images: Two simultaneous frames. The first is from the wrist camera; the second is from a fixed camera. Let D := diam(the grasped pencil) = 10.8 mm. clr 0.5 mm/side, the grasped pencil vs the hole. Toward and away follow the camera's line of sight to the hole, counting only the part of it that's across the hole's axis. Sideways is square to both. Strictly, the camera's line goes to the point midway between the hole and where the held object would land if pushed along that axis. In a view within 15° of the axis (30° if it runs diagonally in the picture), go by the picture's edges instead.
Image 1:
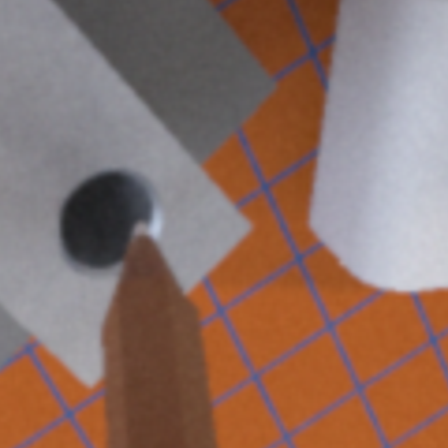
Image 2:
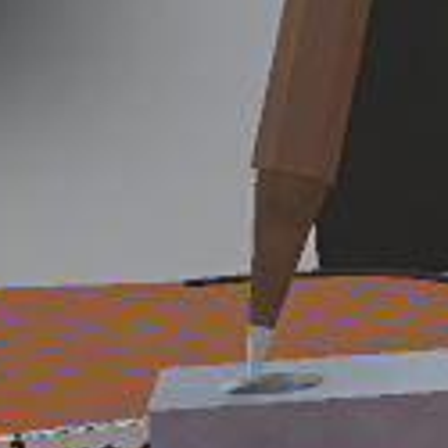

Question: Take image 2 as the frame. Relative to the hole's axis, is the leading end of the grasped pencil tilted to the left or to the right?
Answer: Left

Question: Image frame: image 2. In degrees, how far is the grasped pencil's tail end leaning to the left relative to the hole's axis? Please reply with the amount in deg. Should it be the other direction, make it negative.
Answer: -15.6

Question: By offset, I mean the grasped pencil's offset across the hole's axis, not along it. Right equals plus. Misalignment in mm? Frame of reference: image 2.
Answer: -2.5 mm

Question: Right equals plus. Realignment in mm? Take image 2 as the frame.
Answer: 2.5 mm

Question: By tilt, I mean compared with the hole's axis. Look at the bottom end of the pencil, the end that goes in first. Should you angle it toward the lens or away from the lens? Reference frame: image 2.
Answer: away

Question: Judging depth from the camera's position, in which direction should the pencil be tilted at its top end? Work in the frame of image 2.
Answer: Toward the camera's position

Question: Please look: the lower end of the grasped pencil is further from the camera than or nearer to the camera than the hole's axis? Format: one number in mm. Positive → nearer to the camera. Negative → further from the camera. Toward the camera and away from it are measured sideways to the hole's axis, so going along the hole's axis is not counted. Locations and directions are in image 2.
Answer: 2.5

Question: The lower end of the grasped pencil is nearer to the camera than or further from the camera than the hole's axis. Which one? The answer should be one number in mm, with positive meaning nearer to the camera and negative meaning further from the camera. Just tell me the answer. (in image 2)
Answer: 2.5
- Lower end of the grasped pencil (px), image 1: (140, 225)
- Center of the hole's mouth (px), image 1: (108, 224)
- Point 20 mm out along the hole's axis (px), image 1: (170, 303)
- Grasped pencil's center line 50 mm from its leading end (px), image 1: (159, 425)
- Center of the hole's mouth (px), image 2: (271, 383)
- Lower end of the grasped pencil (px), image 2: (250, 378)
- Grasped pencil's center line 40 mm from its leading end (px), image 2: (315, 63)
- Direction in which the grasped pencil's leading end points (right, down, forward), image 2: [-0.20, 0.96, -0.20]
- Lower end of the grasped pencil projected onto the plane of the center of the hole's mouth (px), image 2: (251, 389)
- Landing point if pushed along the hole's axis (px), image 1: (137, 220)
